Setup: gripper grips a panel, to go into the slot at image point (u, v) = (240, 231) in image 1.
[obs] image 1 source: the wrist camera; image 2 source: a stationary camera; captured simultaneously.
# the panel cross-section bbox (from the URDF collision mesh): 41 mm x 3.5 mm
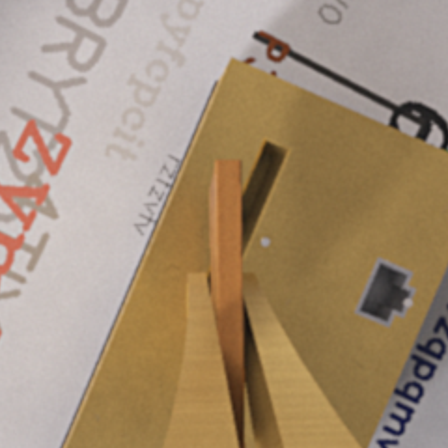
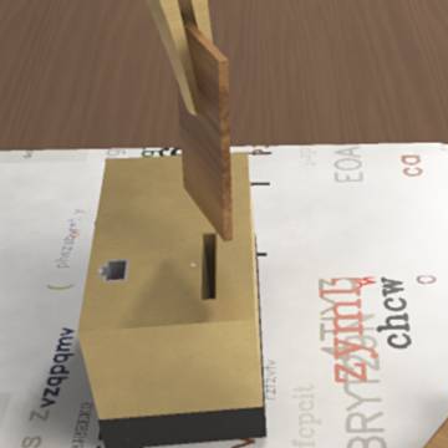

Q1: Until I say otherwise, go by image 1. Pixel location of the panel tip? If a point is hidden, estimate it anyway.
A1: (219, 287)

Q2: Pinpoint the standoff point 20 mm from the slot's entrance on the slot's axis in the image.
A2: (249, 234)

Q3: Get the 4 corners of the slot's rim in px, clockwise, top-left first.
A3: (266, 140), (288, 149), (215, 322), (192, 312)

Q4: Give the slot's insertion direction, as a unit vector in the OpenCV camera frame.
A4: [-0.05, -0.06, 1.00]

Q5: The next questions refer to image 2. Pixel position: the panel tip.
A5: (207, 213)

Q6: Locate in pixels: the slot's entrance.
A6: (208, 264)

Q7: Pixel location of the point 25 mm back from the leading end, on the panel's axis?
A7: (205, 160)

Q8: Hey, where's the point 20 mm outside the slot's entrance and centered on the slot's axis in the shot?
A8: (203, 223)

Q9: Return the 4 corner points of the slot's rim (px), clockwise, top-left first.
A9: (202, 233), (215, 232), (215, 298), (200, 299)

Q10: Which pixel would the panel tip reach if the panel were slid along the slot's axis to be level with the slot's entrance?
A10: (211, 245)

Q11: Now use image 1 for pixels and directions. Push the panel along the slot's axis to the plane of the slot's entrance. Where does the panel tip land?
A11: (214, 281)

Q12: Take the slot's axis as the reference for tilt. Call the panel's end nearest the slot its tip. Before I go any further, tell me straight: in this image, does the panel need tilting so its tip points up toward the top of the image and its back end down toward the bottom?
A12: Yes

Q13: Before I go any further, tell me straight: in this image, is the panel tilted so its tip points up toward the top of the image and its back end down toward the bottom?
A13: No

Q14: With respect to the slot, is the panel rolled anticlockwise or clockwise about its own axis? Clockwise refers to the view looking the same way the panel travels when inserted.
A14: Anticlockwise

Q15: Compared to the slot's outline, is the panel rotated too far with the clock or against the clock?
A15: against

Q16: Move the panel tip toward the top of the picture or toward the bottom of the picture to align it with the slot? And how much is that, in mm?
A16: 12 mm up

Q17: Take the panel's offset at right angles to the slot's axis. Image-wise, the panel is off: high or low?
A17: Low

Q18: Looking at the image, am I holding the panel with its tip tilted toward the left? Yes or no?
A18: No

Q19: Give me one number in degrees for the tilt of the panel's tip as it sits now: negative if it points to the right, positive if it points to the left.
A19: -3°

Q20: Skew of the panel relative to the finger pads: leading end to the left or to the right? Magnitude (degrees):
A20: 3° right

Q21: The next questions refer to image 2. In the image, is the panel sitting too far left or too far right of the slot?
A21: Right

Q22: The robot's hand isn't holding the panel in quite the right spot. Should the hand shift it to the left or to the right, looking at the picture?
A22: It should shift it to the left.

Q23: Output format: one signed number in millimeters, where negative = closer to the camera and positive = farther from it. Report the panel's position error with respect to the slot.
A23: 13

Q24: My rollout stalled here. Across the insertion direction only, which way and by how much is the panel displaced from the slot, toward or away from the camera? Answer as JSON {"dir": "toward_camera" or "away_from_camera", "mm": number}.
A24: {"dir": "away_from_camera", "mm": 13}
